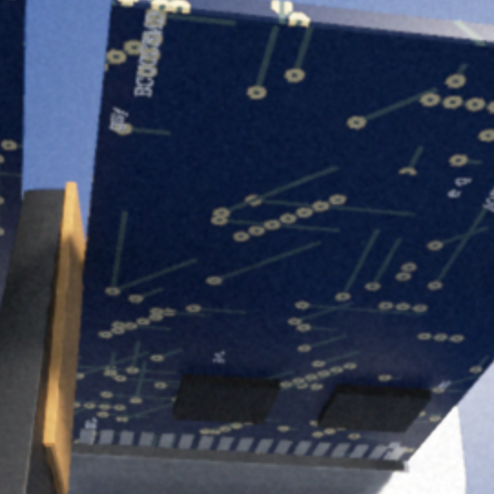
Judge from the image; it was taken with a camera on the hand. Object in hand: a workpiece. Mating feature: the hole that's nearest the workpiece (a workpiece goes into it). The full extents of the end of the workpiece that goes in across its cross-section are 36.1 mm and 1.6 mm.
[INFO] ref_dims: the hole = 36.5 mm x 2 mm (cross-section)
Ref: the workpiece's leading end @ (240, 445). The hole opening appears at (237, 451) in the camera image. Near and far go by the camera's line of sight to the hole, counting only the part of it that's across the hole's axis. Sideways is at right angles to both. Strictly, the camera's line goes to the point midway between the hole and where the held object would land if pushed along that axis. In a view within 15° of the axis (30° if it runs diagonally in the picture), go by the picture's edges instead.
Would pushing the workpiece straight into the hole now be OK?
Yes. It's lined up and straight, so guide it straight in.
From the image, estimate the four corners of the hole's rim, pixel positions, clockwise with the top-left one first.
(62, 432), (404, 452), (406, 469), (61, 450)
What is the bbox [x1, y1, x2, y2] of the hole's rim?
[61, 432, 406, 469]
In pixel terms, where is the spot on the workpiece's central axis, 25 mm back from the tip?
(291, 337)
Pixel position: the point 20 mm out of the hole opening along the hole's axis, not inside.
(276, 370)
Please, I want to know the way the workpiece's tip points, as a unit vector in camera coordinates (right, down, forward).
[-0.16, 0.47, 0.87]
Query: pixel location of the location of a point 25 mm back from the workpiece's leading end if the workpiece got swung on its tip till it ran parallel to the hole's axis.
(292, 336)
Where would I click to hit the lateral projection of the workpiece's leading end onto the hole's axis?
(240, 445)
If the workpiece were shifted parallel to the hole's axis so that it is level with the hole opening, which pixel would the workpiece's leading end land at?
(237, 451)
